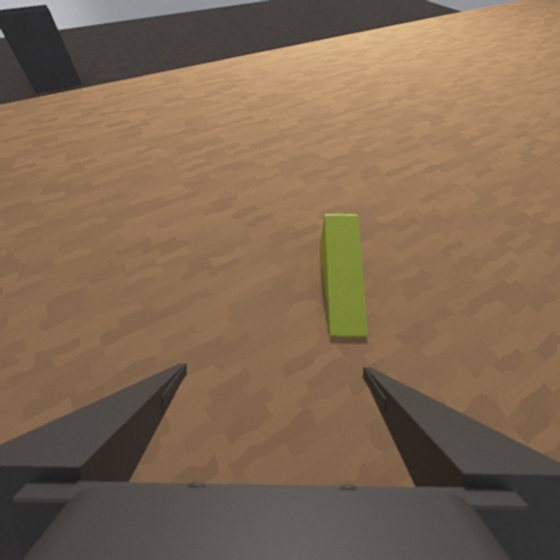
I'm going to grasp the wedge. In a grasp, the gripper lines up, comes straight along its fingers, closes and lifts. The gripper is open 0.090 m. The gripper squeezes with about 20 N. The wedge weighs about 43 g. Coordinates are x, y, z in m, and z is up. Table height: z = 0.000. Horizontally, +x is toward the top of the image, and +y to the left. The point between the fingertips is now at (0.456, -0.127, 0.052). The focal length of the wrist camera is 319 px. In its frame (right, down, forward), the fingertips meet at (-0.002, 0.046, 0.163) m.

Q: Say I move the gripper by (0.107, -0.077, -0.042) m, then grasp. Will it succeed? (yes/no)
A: yes
